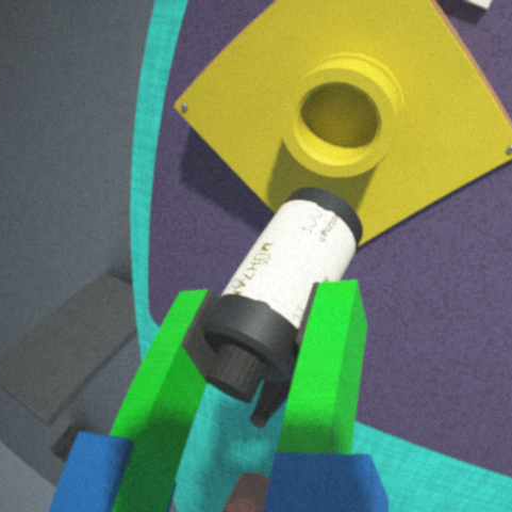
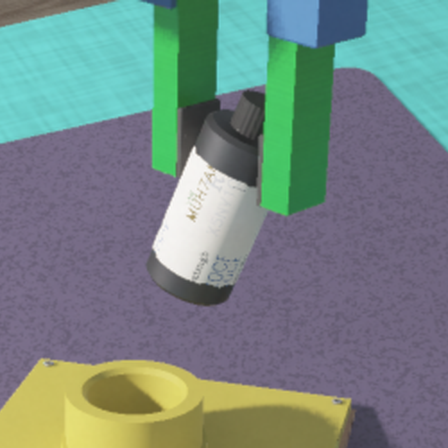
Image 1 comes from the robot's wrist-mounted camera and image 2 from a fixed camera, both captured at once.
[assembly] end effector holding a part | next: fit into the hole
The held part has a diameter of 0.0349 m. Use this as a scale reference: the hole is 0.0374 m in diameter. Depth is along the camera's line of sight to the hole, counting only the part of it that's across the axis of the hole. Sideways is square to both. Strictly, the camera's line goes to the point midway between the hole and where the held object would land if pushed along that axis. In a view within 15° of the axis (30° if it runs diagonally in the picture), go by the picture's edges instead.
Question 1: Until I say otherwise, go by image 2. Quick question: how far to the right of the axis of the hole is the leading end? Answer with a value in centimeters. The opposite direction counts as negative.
1.97
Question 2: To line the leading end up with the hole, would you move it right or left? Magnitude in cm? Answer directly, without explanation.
1.97 cm left
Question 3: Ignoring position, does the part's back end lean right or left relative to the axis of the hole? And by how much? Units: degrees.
20° right
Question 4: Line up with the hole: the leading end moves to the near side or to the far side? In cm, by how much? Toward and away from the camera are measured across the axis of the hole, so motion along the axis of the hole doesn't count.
1.77 cm to the near side
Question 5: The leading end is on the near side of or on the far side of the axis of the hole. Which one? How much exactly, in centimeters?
1.77 cm to the far side
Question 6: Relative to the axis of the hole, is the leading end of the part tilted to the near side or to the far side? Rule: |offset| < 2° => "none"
Far side
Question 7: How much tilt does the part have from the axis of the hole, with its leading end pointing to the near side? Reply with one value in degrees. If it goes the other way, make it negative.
-5
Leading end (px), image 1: (326, 216)
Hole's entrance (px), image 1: (336, 124)
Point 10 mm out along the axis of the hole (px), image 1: (331, 132)
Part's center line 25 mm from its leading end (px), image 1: (298, 261)
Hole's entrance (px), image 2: (134, 390)
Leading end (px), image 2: (186, 283)
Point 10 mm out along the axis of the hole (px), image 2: (134, 367)
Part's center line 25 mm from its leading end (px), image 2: (209, 229)
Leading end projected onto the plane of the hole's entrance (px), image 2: (184, 370)
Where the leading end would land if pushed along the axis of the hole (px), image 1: (342, 176)
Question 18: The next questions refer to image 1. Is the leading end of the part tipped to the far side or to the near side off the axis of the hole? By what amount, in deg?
19° to the near side
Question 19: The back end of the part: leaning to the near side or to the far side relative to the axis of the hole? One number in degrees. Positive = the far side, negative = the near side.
19
